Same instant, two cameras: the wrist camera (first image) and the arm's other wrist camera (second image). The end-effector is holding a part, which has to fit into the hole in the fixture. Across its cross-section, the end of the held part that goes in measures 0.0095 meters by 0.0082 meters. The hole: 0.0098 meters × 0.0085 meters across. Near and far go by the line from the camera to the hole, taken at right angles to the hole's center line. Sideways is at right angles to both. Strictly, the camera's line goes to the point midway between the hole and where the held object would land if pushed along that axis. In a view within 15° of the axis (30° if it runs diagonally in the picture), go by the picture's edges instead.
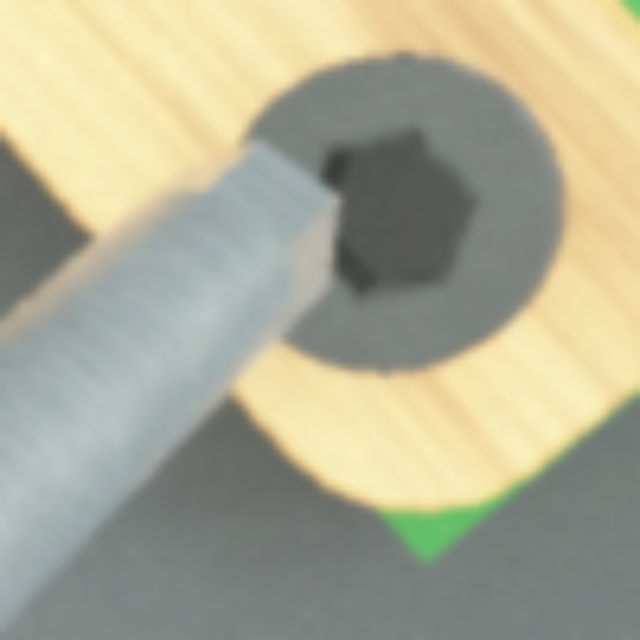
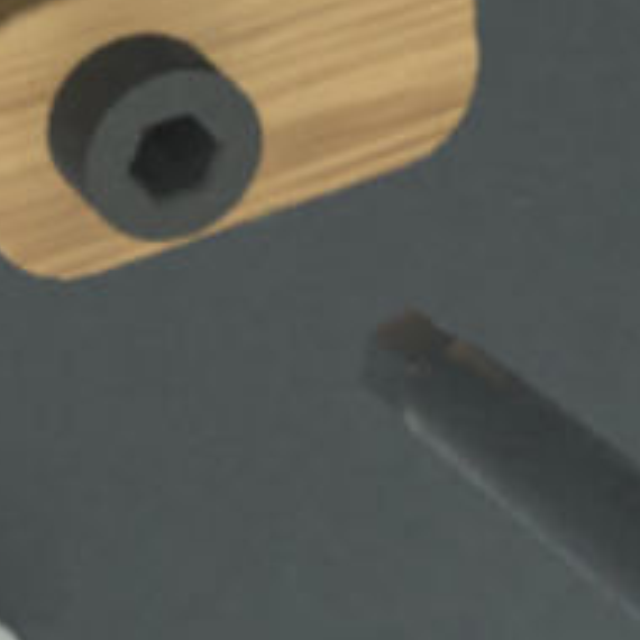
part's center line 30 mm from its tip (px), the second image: [561, 479]
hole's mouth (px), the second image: [177, 158]
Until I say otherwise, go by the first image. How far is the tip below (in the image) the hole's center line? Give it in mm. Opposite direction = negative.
-1
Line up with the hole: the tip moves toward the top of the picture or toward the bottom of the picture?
down
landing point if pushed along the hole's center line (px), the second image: [191, 153]
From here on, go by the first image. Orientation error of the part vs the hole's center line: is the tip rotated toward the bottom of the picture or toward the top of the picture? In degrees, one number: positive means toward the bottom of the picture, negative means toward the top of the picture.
-14
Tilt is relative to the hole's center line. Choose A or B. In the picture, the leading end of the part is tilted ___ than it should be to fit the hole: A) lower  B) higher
B
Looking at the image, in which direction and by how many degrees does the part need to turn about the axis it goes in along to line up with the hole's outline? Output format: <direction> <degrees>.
clockwise 10
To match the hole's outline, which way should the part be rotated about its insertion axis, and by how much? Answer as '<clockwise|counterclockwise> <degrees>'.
clockwise 10
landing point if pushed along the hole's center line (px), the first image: [364, 196]
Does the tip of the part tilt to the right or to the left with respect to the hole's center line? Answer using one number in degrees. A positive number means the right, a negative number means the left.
7
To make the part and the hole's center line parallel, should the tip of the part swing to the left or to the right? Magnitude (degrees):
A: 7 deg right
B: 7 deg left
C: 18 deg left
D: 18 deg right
B
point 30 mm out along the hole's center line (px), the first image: [302, 241]
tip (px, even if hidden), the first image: [254, 226]
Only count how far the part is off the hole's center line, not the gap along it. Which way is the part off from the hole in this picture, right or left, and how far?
Left, 1 mm
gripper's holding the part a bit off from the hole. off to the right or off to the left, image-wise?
to the left
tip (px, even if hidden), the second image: [403, 355]
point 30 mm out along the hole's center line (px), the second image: [336, 311]
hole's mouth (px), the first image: [382, 215]
